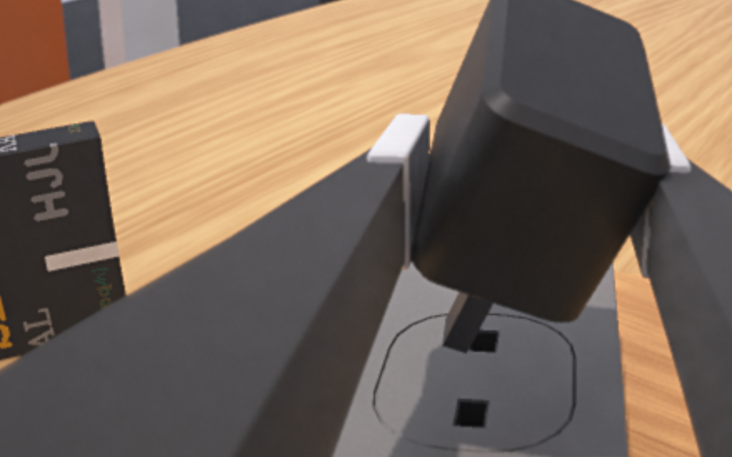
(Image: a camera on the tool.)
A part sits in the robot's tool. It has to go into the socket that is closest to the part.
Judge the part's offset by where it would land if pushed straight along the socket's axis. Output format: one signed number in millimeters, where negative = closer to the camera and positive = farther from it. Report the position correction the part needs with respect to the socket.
-3
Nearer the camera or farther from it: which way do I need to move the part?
Nearer the camera.
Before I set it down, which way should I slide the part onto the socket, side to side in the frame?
Right
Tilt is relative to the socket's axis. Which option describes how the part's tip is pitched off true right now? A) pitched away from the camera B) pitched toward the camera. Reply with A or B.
A
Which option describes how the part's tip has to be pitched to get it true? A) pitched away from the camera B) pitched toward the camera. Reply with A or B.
B
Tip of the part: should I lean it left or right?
Right.
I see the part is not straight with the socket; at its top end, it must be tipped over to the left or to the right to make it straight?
It must be tipped to the left.
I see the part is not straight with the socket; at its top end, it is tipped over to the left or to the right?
It is tipped to the right.
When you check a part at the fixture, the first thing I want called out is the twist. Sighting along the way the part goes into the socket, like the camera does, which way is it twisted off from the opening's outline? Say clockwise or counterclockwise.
counterclockwise
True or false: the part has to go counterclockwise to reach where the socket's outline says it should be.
False.
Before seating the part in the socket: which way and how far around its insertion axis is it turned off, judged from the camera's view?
counterclockwise 4°
